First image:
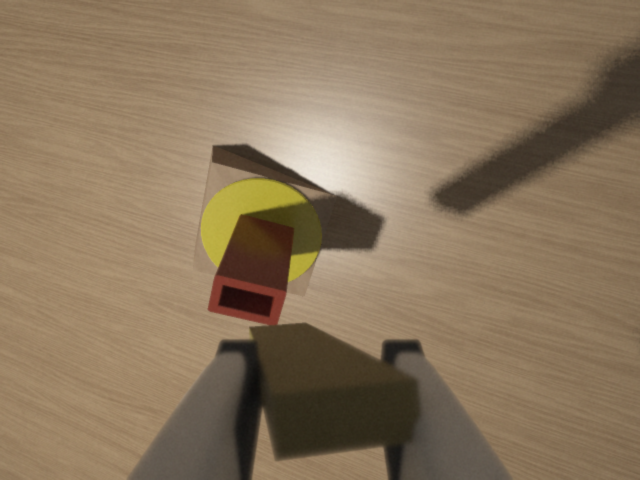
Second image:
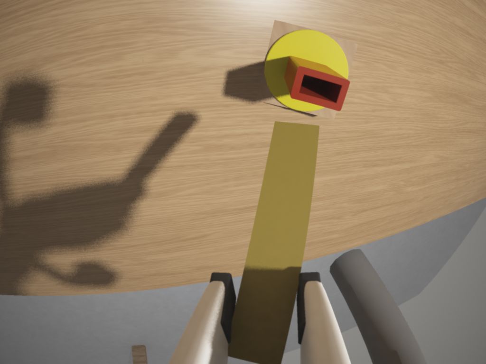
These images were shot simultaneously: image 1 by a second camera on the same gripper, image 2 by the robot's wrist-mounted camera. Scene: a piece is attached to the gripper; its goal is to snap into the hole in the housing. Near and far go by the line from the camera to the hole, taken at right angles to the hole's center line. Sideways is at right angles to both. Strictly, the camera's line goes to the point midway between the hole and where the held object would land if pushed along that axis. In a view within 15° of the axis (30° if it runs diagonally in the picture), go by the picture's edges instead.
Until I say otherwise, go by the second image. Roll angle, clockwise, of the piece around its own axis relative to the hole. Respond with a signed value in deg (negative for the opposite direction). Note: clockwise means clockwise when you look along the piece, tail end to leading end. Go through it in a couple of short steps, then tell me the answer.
Across its leading end, its midline runs from (275, 126) to (318, 130)
Matched to the hole, that would run from (275, 123) to (317, 134)
So it's rolled about 16° anticlockwise
Answer: -16
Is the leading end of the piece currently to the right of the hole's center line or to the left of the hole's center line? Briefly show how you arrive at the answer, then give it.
Leading end at (297, 128), hole at (320, 89)
Gap along the axis ≈ 35.8 mm
Pushed straight in, it lands at (291, 106)
Its miss has a component of 34.5 px to the left
Scale that way ≈ 1.7 px/mm
Offset = 34.5 / 1.7 = 20.3 mm
Answer: Left
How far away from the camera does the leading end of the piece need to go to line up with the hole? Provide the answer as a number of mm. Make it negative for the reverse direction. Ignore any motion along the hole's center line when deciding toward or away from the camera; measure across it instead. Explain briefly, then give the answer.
The second image: leading end at (297, 128), hole at (320, 89)
The first image: leading end at (278, 336), hole at (246, 301)
Let g be the gap along the axis, d the offset away from the second image's camera, and s the offset to the right in the second image
s ≈ -20.2 mm
In the second image it looks 7.0 mm out along the axis: 0.28 g + 0.93 d + 0.22 s = 7.0
In the first image it looks 9.3 mm out along the axis: 0.59 g - 0.59 d + 0.55 s = 9.3
Solving: g = 36.0 mm, d = 1.5 mm
Answer: -1.5
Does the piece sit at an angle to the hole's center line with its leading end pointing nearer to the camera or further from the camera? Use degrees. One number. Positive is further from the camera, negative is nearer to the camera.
-26
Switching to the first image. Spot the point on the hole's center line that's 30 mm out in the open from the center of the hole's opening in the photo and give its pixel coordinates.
(234, 348)
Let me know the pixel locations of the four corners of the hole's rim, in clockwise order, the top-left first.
(222, 285), (275, 297), (269, 317), (218, 305)
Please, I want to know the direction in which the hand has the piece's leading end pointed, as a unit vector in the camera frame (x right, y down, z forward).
[-0.19, 0.11, 0.98]
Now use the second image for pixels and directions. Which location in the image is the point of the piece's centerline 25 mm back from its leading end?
(289, 177)
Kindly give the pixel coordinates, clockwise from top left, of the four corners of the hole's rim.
(304, 74), (341, 85), (336, 103), (298, 92)
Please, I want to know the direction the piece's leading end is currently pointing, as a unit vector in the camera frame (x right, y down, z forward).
[0.21, -0.90, 0.38]
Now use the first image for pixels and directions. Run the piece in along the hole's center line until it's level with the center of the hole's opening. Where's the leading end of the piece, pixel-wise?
(285, 281)
